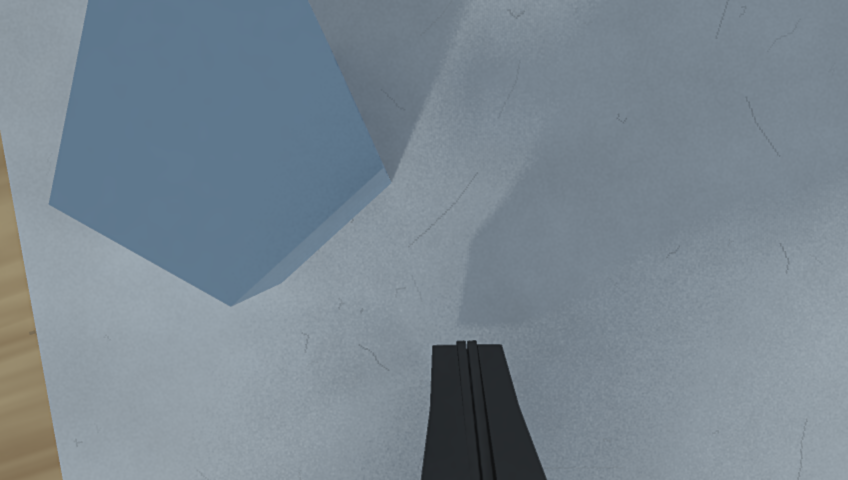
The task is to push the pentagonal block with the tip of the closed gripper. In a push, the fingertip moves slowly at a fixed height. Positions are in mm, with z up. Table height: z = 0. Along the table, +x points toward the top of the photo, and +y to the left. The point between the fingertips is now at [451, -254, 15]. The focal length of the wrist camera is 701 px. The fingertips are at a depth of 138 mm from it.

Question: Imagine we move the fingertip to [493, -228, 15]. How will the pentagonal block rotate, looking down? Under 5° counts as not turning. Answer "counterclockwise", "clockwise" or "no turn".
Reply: counterclockwise
